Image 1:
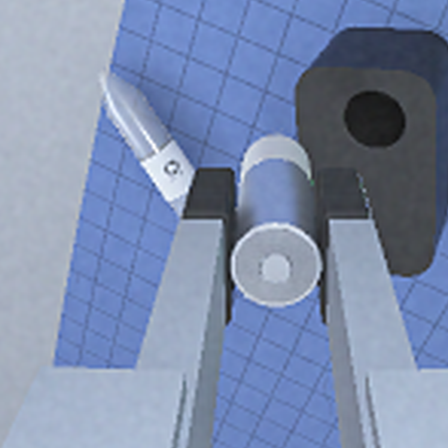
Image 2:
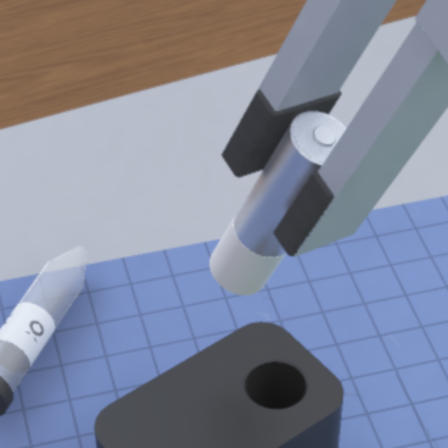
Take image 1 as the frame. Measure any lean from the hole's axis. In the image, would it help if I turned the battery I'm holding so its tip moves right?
Yes

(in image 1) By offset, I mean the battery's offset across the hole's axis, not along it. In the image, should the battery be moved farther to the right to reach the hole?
Yes

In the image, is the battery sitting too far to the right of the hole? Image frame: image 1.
No

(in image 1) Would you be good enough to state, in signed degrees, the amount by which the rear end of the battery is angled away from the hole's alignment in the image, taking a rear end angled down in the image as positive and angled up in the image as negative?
-11°

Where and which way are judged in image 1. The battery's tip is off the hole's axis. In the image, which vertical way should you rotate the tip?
Up

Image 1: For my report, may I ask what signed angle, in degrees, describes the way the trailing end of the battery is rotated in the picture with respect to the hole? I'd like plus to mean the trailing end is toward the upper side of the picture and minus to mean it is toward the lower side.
+11°
